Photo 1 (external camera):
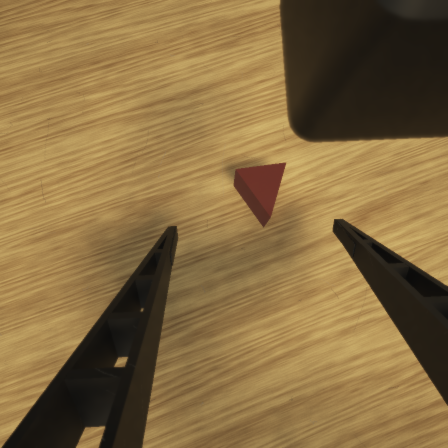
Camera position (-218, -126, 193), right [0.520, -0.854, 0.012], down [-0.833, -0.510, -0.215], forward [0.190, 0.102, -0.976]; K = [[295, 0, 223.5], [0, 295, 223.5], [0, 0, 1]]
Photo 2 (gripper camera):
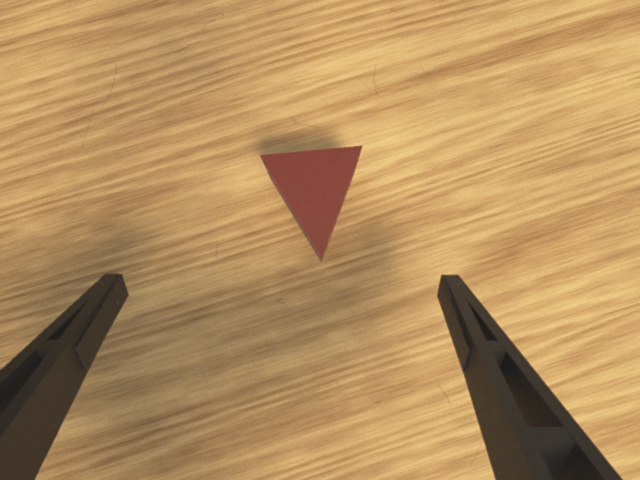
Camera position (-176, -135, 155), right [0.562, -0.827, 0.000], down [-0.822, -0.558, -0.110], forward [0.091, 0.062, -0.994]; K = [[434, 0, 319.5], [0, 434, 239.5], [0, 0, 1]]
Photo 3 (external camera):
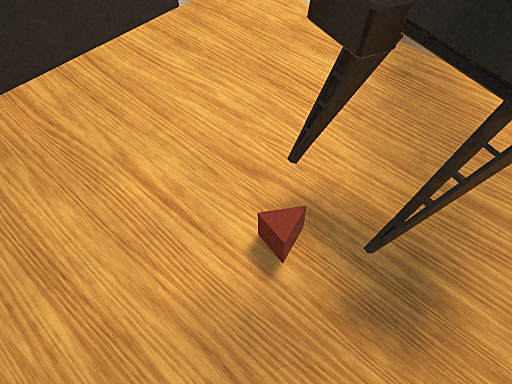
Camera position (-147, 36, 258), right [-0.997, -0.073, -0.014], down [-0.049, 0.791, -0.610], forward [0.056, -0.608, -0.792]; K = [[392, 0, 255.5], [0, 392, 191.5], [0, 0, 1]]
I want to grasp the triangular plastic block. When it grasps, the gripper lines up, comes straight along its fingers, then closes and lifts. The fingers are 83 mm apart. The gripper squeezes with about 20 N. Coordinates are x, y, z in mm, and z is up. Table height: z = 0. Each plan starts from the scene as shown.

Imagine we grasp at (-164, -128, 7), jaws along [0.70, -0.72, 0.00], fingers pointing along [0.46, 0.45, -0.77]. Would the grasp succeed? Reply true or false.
true

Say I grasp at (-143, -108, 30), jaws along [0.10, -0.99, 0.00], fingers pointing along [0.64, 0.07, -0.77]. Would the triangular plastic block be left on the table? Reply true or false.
true

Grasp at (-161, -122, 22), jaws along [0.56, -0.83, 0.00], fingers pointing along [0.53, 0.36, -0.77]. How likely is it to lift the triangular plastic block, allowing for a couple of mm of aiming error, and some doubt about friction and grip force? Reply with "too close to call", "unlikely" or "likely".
likely

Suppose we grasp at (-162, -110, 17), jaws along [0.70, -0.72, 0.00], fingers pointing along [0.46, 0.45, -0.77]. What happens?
It's held firmly, and lifts cleanly.

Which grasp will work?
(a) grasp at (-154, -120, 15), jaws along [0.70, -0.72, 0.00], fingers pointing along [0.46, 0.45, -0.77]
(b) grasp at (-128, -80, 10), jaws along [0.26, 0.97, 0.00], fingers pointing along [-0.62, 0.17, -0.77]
(a)

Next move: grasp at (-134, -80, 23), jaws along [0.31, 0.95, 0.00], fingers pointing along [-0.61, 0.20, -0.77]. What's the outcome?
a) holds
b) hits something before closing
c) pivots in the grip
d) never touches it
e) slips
b

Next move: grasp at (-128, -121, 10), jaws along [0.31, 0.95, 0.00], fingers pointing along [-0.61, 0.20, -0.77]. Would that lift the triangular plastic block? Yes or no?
No
